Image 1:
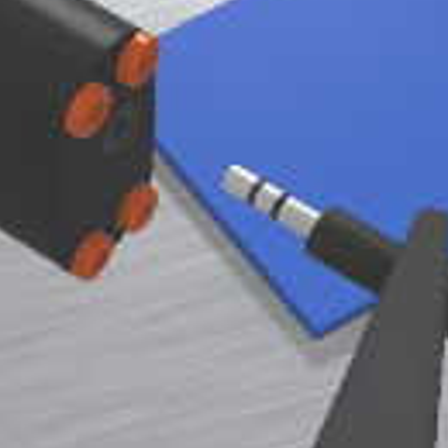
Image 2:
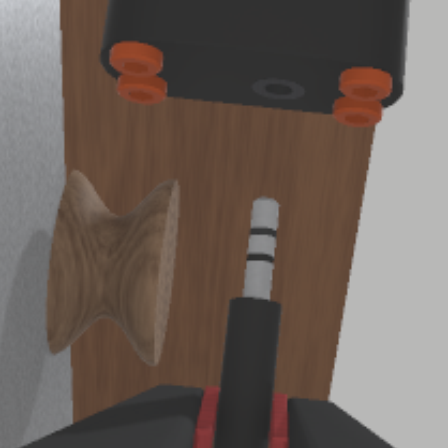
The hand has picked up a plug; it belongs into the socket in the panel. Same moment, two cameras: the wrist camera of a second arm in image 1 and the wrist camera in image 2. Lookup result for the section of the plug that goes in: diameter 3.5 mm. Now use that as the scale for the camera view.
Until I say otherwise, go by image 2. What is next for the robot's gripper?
Move the plug 2 mm toward the camera. Then slide it straight in.
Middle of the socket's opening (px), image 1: (119, 129)
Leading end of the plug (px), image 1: (227, 174)
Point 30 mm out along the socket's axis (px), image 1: (317, 246)
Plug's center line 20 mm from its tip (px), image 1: (362, 254)
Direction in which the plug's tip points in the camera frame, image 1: [-0.79, -0.51, 0.33]
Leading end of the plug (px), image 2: (266, 200)
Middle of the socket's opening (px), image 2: (278, 89)
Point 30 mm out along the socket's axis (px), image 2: (255, 307)
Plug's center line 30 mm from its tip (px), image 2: (242, 428)
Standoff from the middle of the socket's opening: 15 mm
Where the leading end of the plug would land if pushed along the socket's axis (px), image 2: (277, 95)
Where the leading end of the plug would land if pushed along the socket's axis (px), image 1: (130, 118)

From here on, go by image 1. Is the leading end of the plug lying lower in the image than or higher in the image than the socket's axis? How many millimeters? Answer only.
Higher, 2 mm
